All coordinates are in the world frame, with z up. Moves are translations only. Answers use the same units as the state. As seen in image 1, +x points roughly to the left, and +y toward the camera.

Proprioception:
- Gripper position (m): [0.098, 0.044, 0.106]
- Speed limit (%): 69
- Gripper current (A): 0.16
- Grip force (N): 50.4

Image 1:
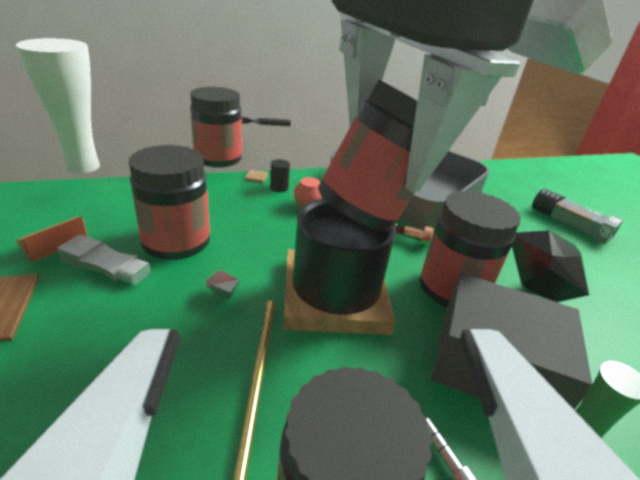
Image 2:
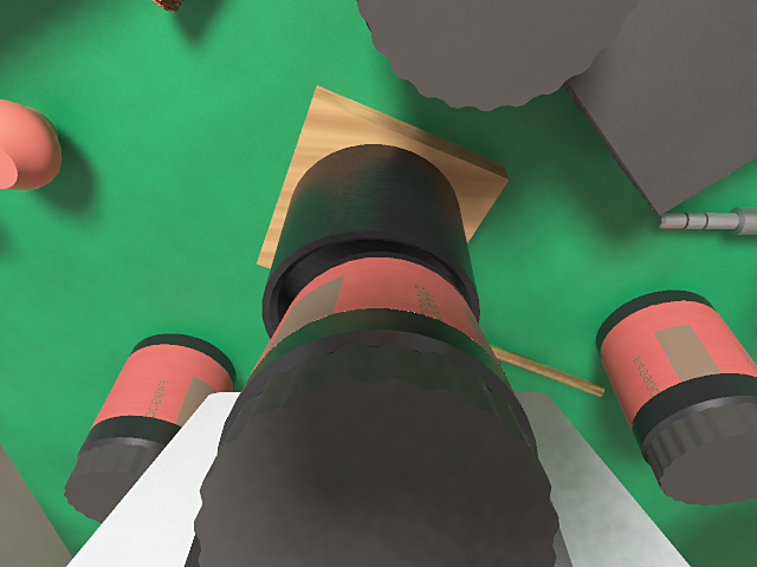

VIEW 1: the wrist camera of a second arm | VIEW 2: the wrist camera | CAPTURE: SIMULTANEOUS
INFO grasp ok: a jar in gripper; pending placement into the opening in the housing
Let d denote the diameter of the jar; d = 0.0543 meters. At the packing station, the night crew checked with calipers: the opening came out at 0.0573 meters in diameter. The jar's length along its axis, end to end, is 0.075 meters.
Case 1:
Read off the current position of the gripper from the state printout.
[0.098, 0.044, 0.106]

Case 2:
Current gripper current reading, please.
0.16 A
